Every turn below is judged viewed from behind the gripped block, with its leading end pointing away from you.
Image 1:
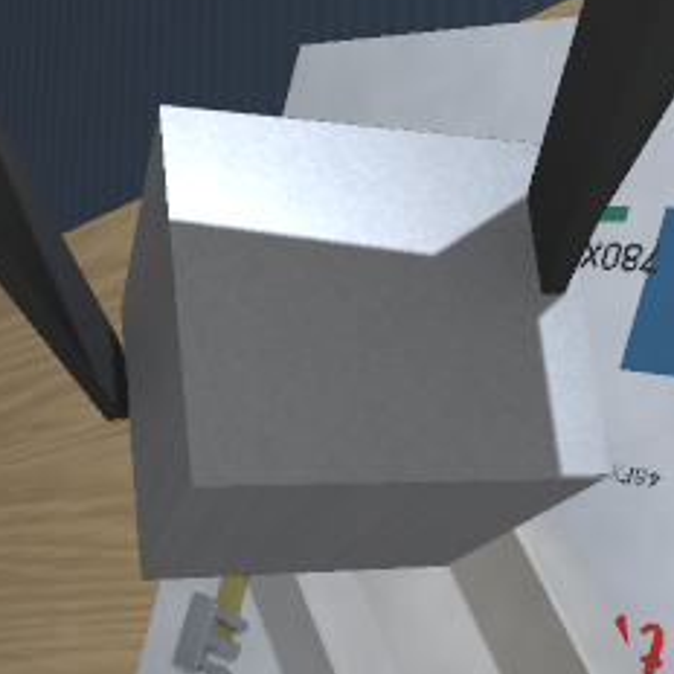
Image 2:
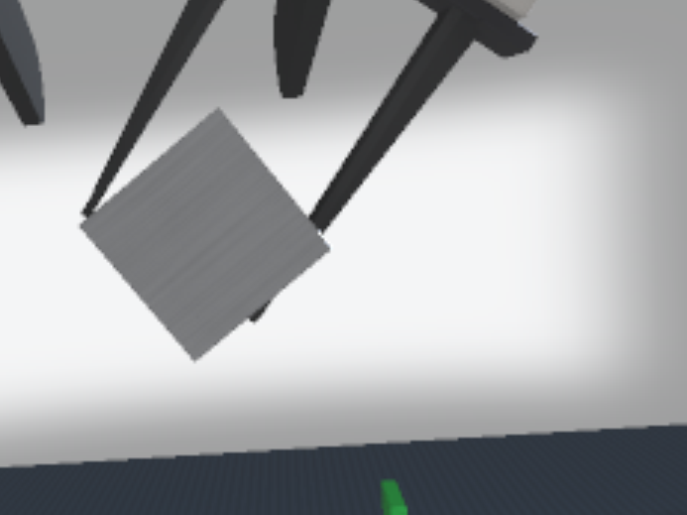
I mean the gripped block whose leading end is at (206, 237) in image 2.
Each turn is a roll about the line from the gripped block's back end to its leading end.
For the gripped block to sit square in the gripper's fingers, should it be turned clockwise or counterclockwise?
clockwise
